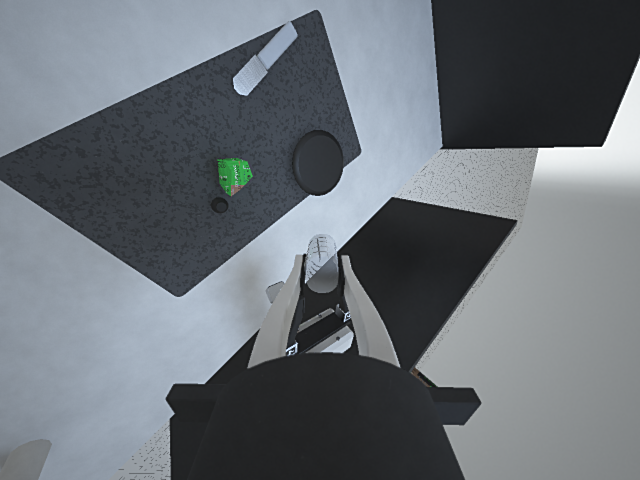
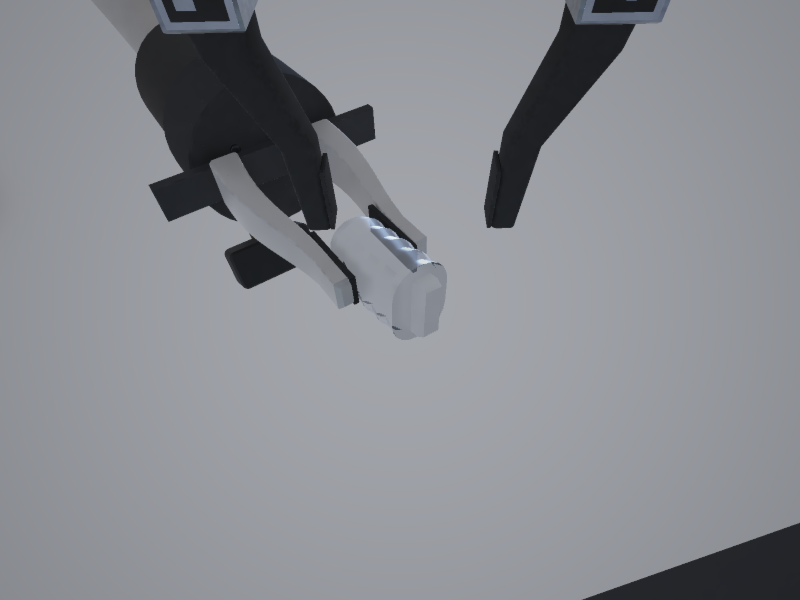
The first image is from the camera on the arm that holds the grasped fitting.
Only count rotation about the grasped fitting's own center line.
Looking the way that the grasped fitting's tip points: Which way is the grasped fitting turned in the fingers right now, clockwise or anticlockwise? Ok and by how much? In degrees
anticlockwise, 9°
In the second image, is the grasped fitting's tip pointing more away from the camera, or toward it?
toward
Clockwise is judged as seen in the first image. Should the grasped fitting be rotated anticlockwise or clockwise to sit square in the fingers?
clockwise
